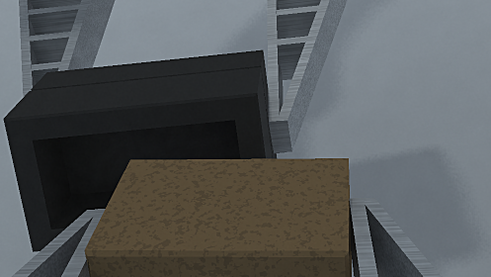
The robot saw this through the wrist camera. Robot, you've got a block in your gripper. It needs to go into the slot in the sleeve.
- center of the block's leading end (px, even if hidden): [242, 201]
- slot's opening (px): [141, 175]
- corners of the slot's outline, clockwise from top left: [32, 140], [235, 119], [247, 210], [51, 229]
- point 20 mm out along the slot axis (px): [113, 241]
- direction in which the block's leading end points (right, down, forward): [0.07, -0.33, 0.94]
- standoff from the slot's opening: 12 mm
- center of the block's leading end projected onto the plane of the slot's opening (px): [247, 165]
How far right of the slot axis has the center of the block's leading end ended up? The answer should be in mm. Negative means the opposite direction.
17
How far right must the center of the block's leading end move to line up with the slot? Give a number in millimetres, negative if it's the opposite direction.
-17
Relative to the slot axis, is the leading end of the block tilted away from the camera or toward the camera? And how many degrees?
toward, 6°
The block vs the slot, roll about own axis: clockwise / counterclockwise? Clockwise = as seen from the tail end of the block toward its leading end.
clockwise
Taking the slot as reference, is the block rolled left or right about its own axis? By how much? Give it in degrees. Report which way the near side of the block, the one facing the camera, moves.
right, 3°
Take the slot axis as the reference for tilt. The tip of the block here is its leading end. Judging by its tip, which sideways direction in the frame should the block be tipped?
Left
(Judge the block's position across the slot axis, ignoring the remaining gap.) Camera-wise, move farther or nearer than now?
Farther
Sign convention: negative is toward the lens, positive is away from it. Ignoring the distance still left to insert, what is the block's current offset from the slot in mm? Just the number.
-7
